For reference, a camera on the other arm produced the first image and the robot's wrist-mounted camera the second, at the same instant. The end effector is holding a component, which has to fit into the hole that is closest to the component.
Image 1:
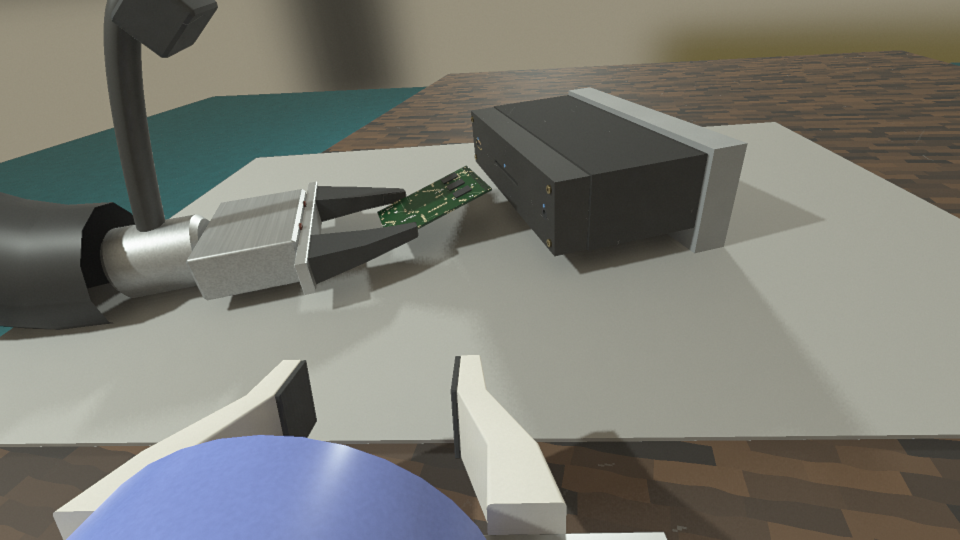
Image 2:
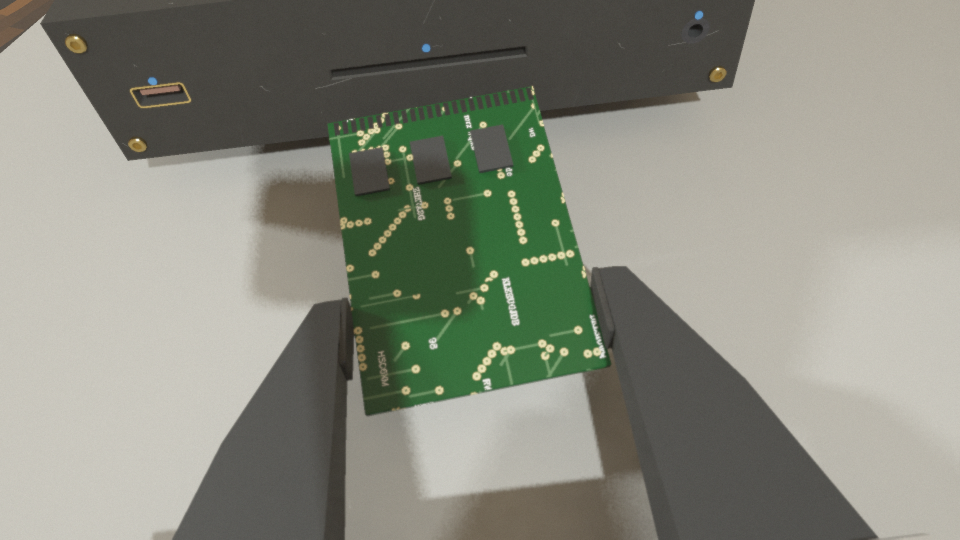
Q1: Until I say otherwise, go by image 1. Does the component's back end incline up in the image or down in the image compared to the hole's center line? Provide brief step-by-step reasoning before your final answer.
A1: Leading end at (478,176)
50 mm back along its center line: (410,212)
If it were straight, that would be at (401,190)
The difference has a component of 23.6 px down in the image
At about 1.6 px/mm, that's 23.6 / 1.6 = 14.8 mm
Its back end leans asin(14.8 / 50) = 17° that way, so its leading end points up in the image
=> down

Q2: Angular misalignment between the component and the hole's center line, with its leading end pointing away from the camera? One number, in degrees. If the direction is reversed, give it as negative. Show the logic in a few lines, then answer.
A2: If it were straight, the component would be seen about 78° from end-on
It's seen about 80° from end-on
Its back end leans 80 - 78 = 2° away from the camera, so its leading end points toward the camera
=> -2

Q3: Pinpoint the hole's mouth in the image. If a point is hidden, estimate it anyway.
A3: (505,172)

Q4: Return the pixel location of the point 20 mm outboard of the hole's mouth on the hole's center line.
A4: (475,177)

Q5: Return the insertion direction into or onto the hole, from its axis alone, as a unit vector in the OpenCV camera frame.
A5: [0.96, -0.21, 0.17]

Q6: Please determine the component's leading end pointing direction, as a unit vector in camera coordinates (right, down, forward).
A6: [0.88, -0.48, 0.08]

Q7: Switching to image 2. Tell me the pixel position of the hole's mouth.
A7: (428,63)

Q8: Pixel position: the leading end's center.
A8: (431,106)

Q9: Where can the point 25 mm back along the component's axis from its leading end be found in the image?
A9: (449,196)

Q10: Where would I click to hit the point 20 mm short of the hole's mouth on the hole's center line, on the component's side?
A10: (432,111)

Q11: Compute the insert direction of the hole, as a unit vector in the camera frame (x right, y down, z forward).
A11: [-0.10, -0.77, 0.64]

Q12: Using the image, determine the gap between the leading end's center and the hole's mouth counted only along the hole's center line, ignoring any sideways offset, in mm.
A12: 18.0

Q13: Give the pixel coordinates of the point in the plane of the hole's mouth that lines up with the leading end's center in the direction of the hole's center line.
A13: (427,63)

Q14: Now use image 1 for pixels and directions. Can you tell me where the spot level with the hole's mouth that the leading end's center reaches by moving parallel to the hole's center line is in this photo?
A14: (505,172)

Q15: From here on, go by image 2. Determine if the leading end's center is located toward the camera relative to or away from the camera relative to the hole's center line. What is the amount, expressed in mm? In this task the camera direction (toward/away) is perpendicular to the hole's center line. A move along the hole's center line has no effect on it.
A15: 0.0 mm

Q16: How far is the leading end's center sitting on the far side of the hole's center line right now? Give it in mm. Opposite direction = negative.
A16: 0.0
